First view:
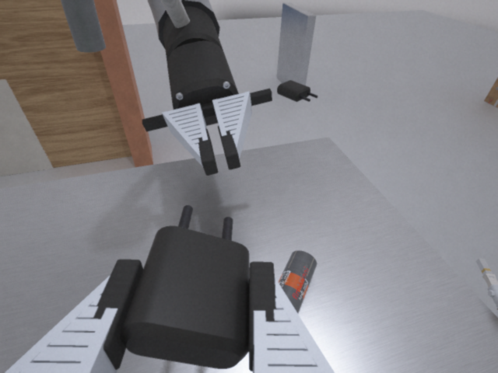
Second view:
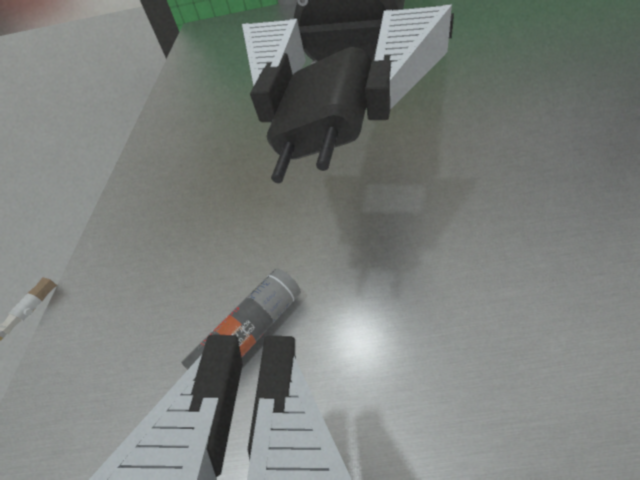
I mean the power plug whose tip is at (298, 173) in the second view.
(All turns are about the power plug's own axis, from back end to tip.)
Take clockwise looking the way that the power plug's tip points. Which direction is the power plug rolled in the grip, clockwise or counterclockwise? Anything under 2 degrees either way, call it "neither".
clockwise

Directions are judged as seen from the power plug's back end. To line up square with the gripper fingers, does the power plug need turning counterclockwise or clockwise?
counterclockwise

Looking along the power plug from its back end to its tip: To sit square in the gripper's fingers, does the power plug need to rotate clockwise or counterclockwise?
counterclockwise
